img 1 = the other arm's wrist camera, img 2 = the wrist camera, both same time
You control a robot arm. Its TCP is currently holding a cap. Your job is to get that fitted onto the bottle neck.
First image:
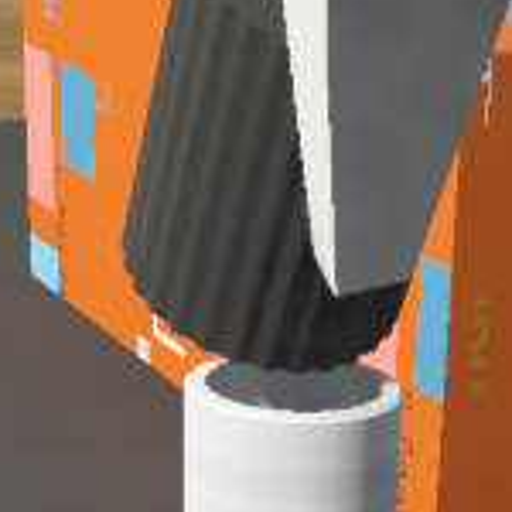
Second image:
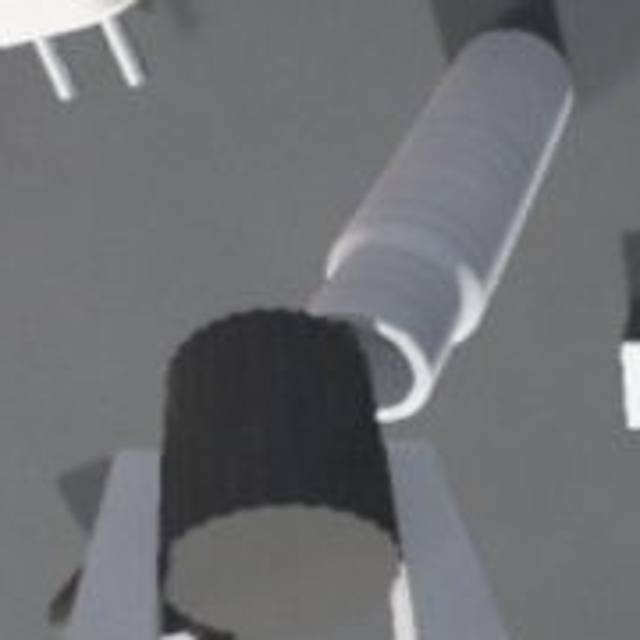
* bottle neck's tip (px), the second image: x=357, y=367
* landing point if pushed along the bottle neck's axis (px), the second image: x=292, y=345
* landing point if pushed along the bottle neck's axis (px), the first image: x=261, y=353
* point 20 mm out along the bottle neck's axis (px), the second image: x=289, y=477

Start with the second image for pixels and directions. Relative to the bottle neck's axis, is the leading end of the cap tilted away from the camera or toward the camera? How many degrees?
11° away

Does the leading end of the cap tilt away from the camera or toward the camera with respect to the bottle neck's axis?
away
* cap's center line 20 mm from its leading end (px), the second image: x=275, y=504
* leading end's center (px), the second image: x=268, y=381
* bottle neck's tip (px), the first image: x=294, y=383
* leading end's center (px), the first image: x=263, y=271
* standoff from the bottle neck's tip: 7.2 mm
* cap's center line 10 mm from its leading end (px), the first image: x=288, y=179

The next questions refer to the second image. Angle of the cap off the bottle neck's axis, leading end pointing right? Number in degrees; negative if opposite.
-26

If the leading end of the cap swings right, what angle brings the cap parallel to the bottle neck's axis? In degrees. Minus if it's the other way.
26
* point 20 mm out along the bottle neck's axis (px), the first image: x=301, y=141

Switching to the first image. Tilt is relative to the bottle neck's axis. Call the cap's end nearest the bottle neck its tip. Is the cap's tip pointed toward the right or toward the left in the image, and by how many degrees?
Toward the left, 11°
